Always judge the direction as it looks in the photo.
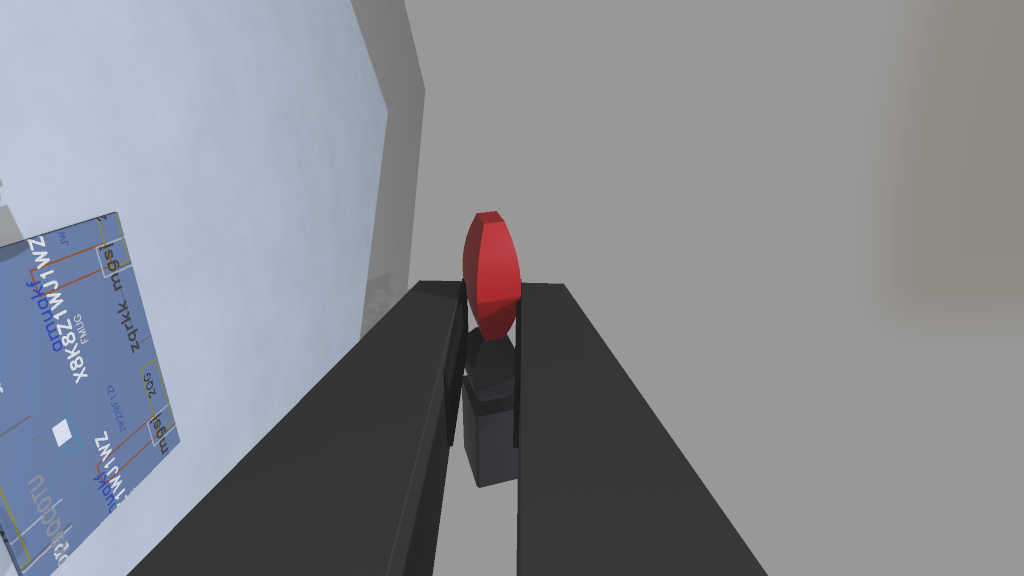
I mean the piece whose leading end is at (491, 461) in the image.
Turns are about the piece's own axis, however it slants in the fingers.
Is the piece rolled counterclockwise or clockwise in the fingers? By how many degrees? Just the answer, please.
Counterclockwise, 19 deg

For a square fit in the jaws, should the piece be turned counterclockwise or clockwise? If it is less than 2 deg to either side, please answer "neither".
Clockwise
